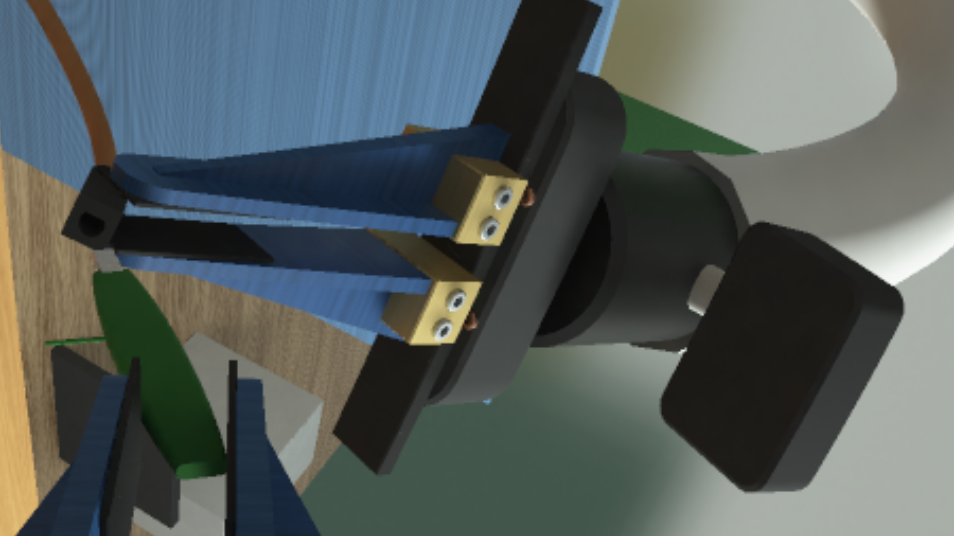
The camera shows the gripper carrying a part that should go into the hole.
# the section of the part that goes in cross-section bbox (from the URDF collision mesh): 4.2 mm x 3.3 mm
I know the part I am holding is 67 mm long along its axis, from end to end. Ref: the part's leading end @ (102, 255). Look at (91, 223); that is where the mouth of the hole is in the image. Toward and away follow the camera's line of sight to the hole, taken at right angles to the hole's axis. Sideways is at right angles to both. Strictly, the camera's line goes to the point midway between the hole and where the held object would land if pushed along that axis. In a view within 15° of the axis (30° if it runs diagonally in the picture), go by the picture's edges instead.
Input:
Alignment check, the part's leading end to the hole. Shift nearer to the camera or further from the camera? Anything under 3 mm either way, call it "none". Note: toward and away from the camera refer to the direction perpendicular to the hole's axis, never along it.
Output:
none
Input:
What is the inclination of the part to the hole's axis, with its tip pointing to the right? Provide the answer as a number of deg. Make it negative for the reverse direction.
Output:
-17
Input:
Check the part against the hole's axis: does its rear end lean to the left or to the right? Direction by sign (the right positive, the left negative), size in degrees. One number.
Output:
17
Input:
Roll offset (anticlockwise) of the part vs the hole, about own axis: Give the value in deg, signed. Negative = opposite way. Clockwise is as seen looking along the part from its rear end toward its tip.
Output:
26
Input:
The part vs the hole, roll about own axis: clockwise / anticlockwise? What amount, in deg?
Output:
Anticlockwise, 26 deg
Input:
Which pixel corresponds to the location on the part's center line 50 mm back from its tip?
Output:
(170, 402)
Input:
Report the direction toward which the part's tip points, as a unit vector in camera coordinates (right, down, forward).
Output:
[-0.28, -0.27, 0.92]
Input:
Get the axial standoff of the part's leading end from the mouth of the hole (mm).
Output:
10.5 mm
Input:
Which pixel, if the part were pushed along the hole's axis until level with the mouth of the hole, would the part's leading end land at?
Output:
(108, 238)
